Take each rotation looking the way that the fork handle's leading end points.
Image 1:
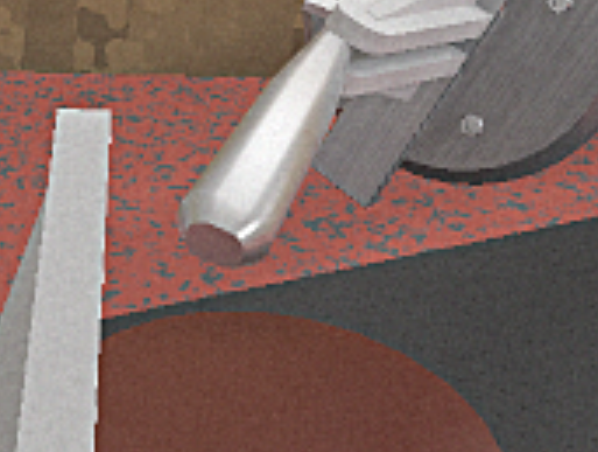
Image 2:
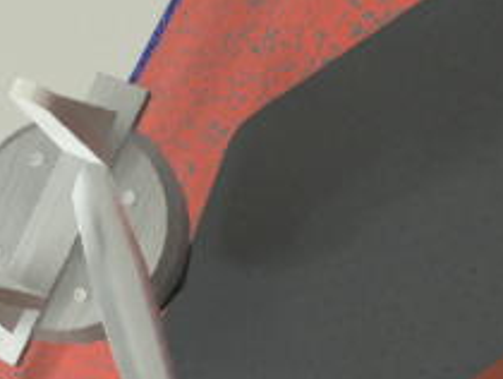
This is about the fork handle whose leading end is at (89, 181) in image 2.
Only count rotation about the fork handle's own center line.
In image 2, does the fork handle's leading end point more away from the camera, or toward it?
away

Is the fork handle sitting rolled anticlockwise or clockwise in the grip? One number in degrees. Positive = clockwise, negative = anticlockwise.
+10
